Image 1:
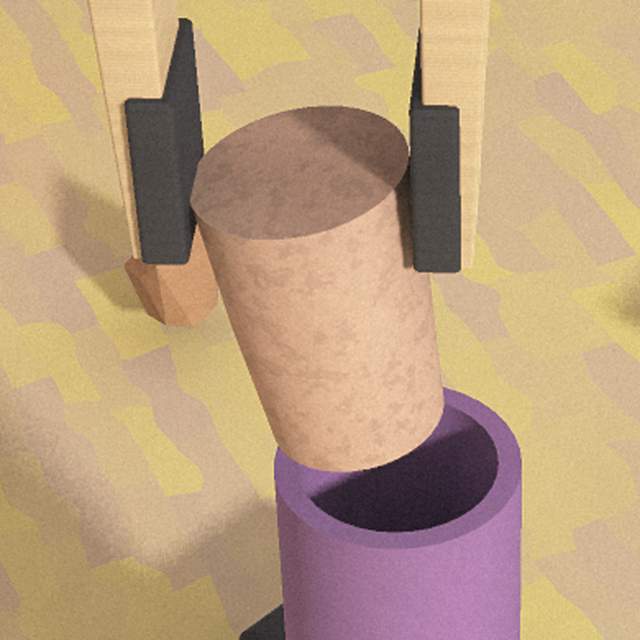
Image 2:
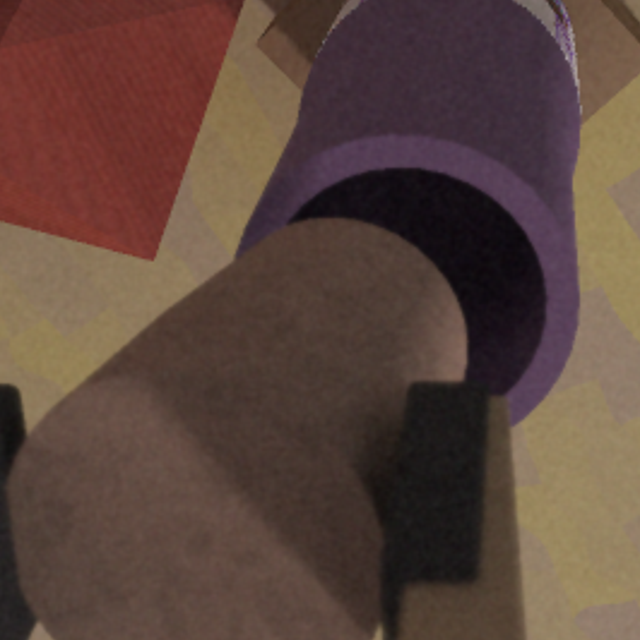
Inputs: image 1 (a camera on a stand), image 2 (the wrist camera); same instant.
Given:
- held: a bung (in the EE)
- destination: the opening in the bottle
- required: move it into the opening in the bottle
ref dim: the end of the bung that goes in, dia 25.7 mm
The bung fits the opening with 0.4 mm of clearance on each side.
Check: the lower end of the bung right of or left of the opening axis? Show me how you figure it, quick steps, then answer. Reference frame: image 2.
Leading end at [342, 338], opening at [405, 303]
Gap along the axis ≈ 8.5 mm
Pushed straight in, it lands at [352, 303]
Its miss has a component of 51.1 px left
Scale that way ≈ 10.73 px/mm
Offset = 51.1 / 10.73 = 4.8 mm
So: Left
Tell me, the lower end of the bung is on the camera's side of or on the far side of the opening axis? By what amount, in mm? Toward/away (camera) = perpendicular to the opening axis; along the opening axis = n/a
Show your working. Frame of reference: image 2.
Image 2: leading end at [342, 338], opening at [405, 303]
Image 1: leading end at [358, 413], opening at [397, 462]
Let g be the gap along the axis, d the offset away from image 2's camera, and s the offset to the right in image 2
s ≈ -4.8 mm
In image 2 it looks 4.2 mm out along the axis: 0.37 g + 0.93 d + 0.04 s = 4.2
In image 1 it looks 6.6 mm out along the axis: 0.74 g - 0.63 d - 0.24 s = 6.6
Solving: g = 8.5 mm, d = 1.3 mm
So: 1.3 mm to the far side
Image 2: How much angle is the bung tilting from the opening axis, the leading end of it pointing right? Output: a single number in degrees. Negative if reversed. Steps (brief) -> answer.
Leading end at [342, 338]
30 mm back along its center line: [235, 492]
If it were straight, that would be at [298, 496]
The difference has a component of 63.1 px left
At about 13.86 px/mm, that's 63.1 / 13.86 = 4.6 mm
Its back end leans asin(4.6 / 30) = 9° that way, so its leading end points right
So: 9
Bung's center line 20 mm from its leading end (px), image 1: [328, 293]
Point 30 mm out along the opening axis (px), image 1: [392, 284]
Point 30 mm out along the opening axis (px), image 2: [376, 444]
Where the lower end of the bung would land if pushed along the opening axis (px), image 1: [360, 461]
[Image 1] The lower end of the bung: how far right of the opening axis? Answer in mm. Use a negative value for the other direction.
-4.9
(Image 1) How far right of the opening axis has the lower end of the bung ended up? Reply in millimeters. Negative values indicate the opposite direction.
-4.9
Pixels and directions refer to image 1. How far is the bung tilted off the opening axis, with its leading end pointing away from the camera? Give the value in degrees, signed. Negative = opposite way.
-1
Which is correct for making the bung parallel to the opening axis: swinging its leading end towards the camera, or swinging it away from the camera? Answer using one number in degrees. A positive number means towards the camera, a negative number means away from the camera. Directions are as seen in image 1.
-1
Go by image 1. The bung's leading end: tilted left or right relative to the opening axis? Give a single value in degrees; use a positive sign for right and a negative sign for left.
9
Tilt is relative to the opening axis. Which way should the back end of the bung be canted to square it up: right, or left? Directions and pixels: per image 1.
It should be canted right.
